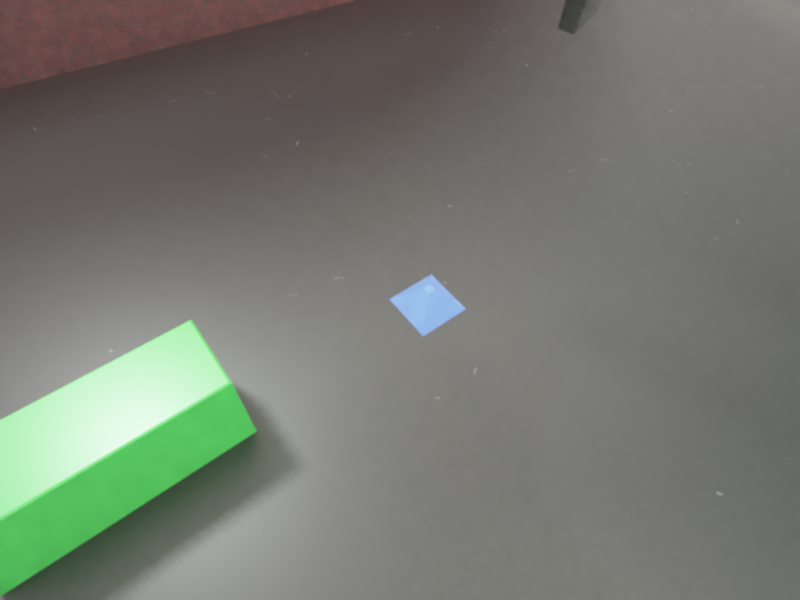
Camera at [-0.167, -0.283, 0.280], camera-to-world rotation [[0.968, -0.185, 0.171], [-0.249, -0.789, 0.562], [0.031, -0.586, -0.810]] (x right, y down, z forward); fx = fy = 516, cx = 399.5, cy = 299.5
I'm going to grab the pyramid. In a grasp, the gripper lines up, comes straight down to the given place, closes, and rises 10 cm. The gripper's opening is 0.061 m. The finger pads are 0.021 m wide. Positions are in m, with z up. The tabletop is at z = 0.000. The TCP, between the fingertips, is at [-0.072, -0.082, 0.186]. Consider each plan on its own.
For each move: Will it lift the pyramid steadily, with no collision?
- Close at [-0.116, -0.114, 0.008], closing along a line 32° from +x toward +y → No.
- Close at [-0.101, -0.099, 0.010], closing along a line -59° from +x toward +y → No.
